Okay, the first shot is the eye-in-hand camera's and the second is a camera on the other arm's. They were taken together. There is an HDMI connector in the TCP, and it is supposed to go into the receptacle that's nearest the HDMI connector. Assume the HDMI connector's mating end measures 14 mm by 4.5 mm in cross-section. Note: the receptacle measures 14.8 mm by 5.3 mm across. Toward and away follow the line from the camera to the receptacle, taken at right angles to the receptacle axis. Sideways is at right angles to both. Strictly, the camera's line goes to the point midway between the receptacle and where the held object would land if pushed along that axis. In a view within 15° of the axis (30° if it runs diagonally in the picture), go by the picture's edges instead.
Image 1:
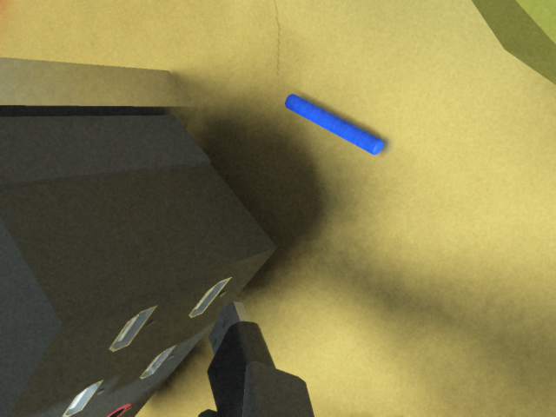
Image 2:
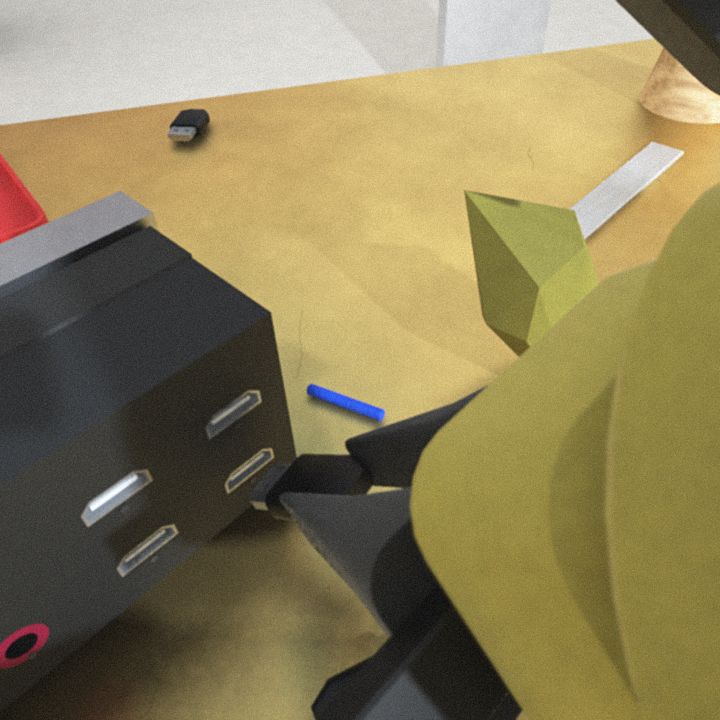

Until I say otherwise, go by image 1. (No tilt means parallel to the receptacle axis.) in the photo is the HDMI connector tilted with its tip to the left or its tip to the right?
right

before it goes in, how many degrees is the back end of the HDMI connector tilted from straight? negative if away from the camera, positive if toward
+33°

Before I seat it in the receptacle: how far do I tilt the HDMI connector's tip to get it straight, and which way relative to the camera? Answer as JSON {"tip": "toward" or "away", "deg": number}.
{"tip": "toward", "deg": 33}
